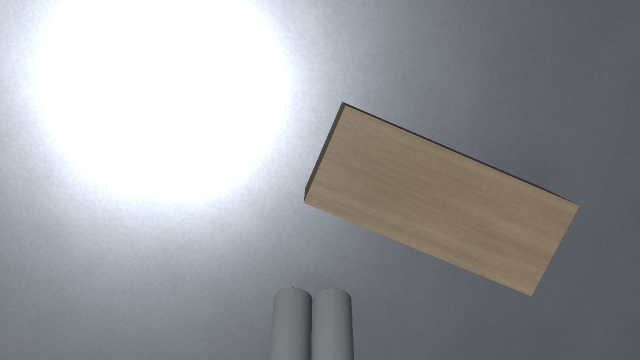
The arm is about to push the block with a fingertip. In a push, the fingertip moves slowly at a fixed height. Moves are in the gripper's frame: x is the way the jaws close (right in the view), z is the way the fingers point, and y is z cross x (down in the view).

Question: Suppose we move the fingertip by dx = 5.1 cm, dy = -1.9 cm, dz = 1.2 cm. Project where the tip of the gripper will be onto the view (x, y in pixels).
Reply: (530, 220)

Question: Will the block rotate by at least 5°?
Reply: Yes.

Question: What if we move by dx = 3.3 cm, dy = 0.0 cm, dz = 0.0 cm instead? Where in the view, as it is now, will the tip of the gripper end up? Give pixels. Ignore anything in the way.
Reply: (445, 305)
